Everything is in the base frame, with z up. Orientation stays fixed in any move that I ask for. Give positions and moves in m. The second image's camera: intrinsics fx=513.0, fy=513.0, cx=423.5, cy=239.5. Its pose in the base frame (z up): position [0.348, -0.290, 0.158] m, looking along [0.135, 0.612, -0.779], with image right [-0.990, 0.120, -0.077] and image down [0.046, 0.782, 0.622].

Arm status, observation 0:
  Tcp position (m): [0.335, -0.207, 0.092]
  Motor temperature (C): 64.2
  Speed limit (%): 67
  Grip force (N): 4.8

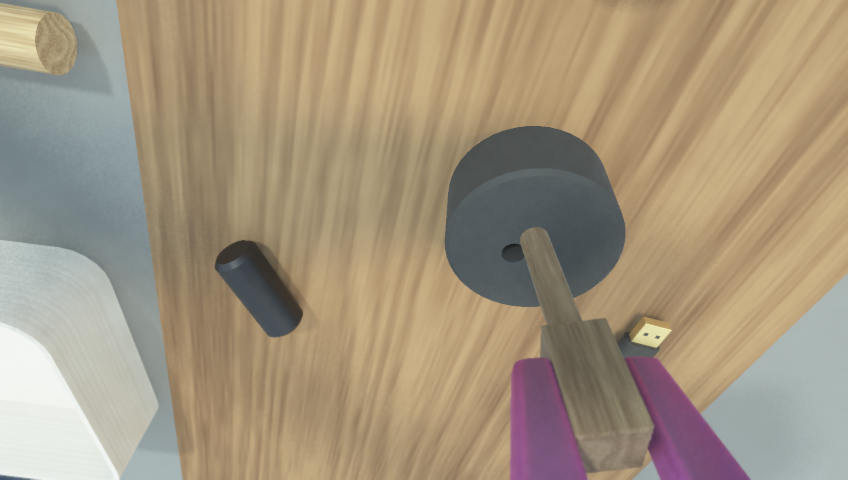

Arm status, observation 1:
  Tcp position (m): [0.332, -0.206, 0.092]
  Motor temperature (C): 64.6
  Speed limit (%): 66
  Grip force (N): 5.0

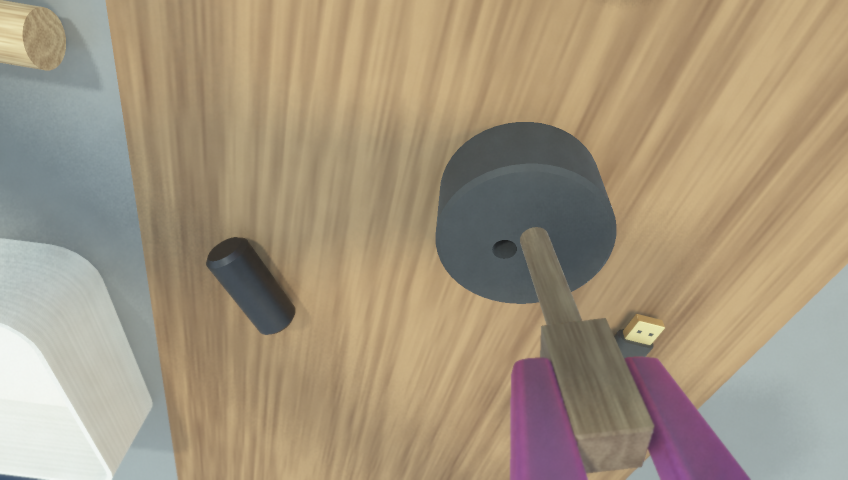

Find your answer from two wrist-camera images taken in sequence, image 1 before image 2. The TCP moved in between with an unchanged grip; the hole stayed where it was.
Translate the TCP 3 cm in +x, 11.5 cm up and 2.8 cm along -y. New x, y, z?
[0.362, -0.234, 0.207]

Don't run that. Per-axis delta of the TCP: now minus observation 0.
[-0.003, 0.001, 0.000]
